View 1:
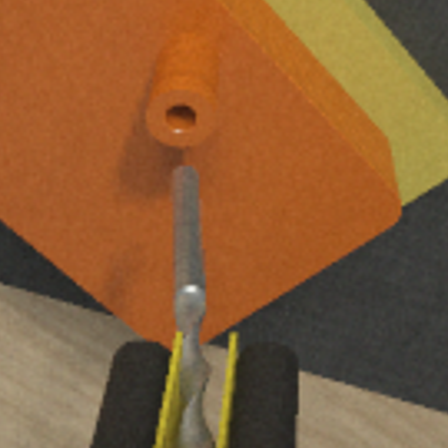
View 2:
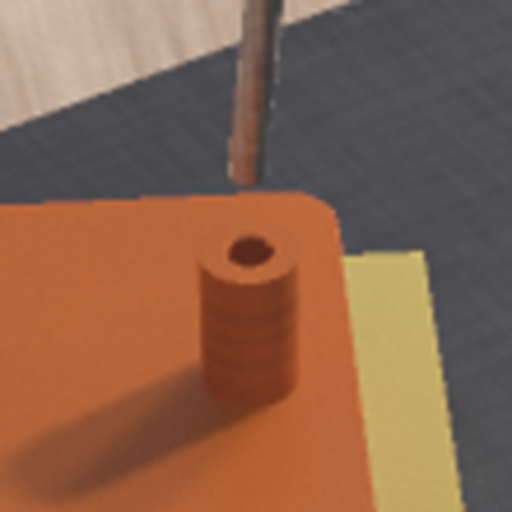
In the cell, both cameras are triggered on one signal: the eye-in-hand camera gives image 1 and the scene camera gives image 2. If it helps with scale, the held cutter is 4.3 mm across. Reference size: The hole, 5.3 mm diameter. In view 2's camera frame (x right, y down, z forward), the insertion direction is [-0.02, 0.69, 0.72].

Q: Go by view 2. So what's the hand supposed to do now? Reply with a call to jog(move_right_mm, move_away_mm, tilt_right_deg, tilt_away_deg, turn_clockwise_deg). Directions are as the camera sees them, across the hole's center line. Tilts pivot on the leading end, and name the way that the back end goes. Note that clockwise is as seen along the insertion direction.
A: jog(0.0, 2.7, -5, 3, 0)
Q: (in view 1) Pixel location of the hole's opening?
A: (180, 118)
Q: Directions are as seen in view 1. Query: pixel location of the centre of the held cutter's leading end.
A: (184, 174)
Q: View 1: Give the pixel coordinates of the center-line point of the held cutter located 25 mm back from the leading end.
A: (189, 282)
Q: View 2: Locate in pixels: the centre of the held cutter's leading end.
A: (247, 176)
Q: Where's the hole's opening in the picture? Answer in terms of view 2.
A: (248, 250)
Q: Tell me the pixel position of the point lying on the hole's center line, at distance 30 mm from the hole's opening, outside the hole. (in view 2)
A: (244, 39)
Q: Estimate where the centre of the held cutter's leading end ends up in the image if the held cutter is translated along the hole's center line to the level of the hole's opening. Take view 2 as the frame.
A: (248, 265)
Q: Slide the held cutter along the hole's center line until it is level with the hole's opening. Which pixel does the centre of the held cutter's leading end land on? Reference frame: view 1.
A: (190, 129)
